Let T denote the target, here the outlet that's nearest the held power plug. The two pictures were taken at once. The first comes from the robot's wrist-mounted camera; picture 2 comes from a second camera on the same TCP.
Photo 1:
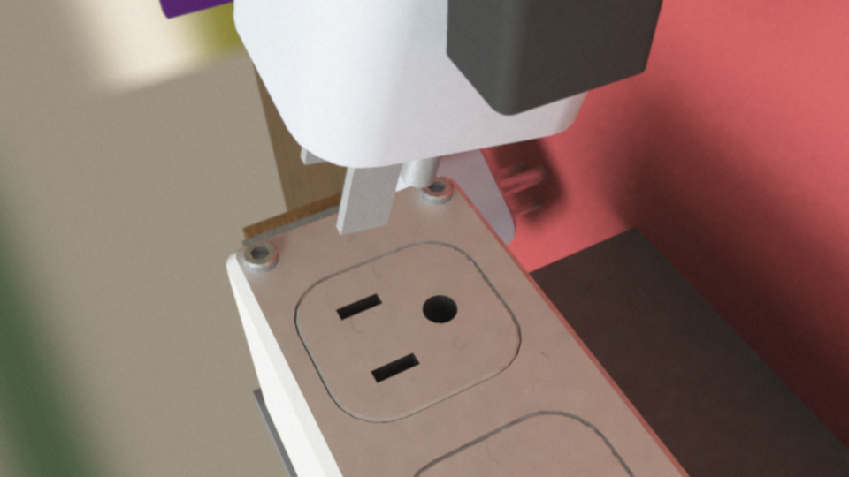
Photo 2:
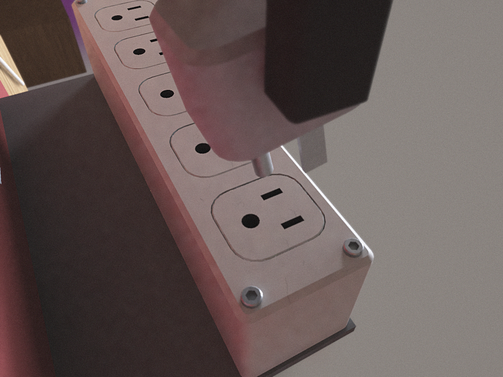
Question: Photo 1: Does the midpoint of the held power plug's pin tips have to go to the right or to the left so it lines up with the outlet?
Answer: Right
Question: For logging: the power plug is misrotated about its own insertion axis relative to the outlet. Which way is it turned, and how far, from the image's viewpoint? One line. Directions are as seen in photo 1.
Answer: clockwise 2 degrees
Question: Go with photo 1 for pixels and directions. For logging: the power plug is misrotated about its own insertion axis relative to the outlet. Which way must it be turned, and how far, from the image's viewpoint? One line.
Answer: counterclockwise 2 degrees
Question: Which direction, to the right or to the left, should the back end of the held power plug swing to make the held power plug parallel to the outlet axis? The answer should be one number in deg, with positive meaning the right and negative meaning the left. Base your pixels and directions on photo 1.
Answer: -12
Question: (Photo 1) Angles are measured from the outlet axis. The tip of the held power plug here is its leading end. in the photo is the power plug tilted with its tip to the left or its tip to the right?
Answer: left
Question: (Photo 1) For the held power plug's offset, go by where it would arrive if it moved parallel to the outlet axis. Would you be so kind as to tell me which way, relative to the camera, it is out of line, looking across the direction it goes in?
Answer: Away from the camera
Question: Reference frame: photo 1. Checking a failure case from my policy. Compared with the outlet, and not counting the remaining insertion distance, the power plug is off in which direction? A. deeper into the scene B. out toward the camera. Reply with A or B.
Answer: A
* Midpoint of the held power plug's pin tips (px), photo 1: [377, 185]
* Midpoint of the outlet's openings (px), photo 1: [406, 323]
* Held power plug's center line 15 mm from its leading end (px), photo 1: [398, 97]
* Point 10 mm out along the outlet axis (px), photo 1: [405, 283]
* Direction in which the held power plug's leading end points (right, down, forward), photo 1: [-0.21, 0.65, 0.73]
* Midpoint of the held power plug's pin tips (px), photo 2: [284, 161]
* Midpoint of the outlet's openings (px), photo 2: [267, 213]
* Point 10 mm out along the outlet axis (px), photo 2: [268, 192]
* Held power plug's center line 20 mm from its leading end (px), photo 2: [271, 98]
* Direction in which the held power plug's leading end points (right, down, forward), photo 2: [0.21, 0.65, 0.73]
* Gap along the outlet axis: 26.3 mm
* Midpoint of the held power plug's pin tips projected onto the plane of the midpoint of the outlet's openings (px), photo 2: [279, 223]
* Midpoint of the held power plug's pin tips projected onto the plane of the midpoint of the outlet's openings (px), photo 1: [384, 304]
